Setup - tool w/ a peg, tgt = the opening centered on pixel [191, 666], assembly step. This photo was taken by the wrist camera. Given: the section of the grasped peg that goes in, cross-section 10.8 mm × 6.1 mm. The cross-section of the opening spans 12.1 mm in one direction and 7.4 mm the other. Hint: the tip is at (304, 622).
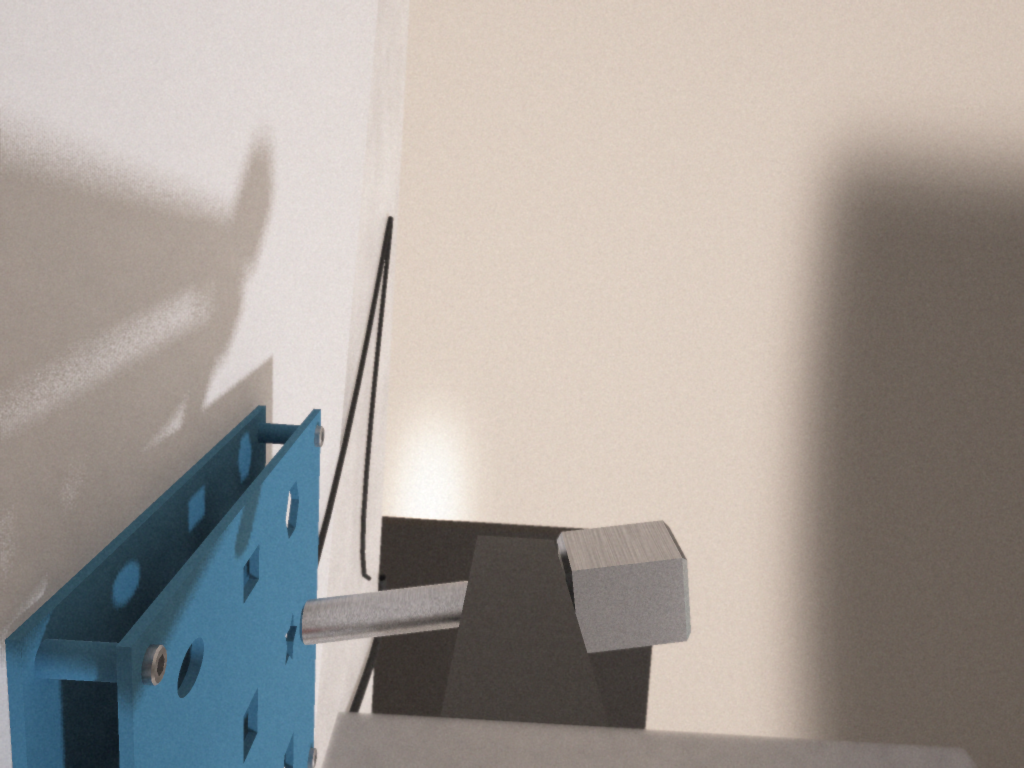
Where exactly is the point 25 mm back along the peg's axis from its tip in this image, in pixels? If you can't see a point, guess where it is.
(452, 604)
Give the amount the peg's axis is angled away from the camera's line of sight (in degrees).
77.9
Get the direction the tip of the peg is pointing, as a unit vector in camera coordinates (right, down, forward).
[-0.99, 0.11, -0.03]
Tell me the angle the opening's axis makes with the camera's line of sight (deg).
73.7
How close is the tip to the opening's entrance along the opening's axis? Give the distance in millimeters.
14 mm
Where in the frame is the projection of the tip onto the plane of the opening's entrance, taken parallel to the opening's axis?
(222, 617)
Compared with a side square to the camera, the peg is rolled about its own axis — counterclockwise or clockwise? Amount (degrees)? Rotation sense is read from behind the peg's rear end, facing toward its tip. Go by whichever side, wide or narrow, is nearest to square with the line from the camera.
28.2° counterclockwise
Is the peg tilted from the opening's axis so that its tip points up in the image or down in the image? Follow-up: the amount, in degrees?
9.8° down
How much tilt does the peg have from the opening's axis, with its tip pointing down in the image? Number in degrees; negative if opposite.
+9.8
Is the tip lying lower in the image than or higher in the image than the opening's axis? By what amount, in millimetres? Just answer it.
8 mm higher
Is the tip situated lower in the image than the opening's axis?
No
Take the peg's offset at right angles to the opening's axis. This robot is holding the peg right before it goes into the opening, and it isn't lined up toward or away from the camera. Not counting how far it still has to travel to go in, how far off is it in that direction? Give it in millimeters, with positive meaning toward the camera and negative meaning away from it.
-14 mm
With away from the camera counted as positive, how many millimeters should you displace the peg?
-14 mm
